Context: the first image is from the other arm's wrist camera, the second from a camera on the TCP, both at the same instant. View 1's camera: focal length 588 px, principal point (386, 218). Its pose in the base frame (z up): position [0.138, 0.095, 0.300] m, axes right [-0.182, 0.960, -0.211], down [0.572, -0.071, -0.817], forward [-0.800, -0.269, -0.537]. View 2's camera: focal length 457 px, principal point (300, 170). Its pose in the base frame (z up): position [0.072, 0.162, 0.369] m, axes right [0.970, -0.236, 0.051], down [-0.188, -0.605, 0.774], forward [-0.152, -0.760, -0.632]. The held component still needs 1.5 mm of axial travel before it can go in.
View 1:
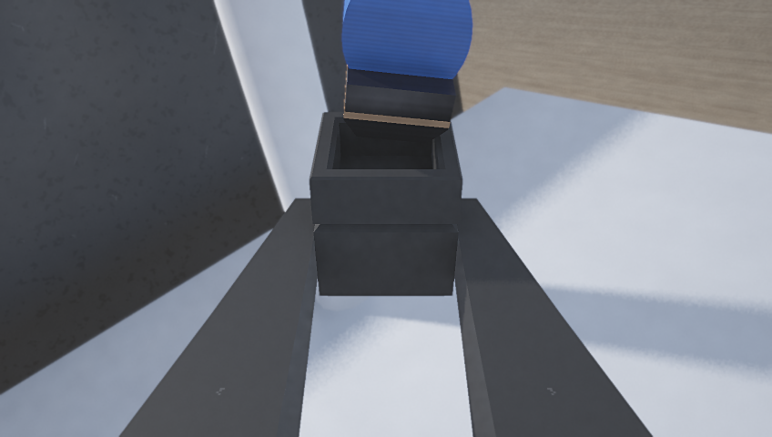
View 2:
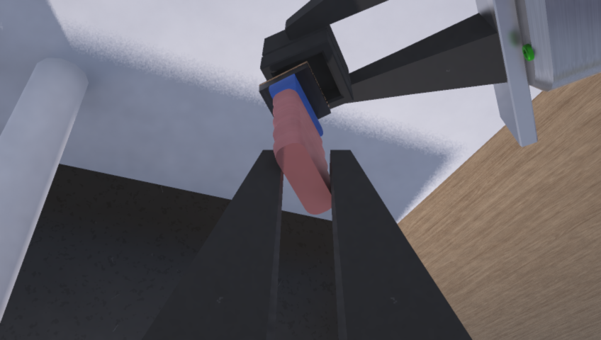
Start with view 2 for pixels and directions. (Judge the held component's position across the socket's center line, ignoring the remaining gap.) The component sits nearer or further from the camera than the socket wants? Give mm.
Further, 1.0 mm.
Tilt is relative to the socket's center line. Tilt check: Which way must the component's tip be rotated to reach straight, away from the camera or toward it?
The tip must be rotated 9° toward the camera.
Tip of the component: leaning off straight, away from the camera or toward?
Away
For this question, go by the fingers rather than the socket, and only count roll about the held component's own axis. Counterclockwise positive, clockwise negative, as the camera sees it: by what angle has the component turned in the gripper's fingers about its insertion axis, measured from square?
26°
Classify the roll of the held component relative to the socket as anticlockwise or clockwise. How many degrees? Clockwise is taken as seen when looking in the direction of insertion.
Anticlockwise, 1°
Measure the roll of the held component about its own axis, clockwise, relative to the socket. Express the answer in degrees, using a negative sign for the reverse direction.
-1
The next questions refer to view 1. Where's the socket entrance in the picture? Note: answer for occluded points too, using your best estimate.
(385, 141)
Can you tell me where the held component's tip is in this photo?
(391, 120)
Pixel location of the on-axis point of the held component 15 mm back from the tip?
(405, 31)
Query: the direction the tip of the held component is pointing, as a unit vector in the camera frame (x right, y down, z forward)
[-0.12, 0.73, 0.67]
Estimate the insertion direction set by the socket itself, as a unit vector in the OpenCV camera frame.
[0.00, 0.81, 0.58]
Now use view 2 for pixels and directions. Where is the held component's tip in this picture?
(294, 90)
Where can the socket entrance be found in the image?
(308, 85)
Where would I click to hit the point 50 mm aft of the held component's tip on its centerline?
(304, 172)
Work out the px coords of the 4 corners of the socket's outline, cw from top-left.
(273, 73), (321, 53), (341, 96), (295, 114)
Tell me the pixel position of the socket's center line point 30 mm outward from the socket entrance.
(309, 142)
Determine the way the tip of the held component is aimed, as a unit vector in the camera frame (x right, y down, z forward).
[-0.06, -0.49, 0.87]
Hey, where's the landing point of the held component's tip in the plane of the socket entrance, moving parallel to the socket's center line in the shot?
(294, 88)
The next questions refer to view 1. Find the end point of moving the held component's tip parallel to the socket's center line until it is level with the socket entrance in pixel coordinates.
(391, 128)
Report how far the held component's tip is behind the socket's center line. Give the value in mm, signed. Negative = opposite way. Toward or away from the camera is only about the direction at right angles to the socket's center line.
4.3
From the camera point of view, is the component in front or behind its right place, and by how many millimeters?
Behind, 4.3 mm
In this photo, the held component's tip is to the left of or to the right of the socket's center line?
Right
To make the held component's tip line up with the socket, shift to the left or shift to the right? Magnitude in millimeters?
Left, 0.8 mm
